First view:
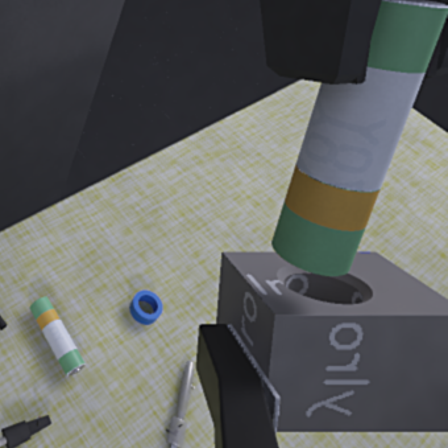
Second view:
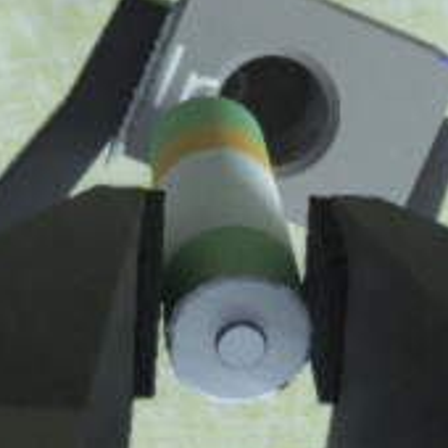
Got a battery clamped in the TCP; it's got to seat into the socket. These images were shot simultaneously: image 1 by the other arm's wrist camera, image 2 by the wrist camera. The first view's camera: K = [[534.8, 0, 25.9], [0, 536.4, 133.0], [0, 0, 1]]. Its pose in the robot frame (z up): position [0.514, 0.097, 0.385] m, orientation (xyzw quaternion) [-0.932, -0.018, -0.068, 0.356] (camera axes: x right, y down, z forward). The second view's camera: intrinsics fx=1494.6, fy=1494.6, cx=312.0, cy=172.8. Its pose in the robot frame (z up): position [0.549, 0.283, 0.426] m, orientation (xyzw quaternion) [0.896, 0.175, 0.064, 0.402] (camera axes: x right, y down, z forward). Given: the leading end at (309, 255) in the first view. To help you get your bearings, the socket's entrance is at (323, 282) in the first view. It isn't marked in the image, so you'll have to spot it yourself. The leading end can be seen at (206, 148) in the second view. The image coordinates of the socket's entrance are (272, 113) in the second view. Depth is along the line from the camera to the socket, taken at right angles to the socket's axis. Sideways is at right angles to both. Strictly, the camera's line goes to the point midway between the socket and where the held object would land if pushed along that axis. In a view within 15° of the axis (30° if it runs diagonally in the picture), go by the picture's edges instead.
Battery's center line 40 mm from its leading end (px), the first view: (377, 57)
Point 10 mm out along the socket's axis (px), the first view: (328, 238)
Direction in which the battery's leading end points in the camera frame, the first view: [-0.10, 0.93, 0.36]
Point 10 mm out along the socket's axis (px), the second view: (278, 125)
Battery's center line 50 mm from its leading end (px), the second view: (240, 341)
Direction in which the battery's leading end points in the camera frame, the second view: [-0.13, -0.38, 0.92]
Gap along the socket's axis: 9 mm
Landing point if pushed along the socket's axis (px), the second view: (204, 135)
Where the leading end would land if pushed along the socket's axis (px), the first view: (304, 297)
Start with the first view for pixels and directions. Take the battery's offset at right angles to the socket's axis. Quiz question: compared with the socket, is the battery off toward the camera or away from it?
Toward it
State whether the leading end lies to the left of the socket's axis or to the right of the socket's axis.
Left
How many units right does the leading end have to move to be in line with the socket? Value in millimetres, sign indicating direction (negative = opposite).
3
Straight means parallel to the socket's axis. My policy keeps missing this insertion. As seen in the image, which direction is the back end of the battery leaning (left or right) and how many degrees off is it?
Right, 10 degrees
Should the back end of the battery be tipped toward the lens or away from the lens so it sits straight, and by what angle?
Away from the lens, 5°
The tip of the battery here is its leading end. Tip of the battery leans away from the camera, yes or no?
Yes
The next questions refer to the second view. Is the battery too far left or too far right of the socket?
left
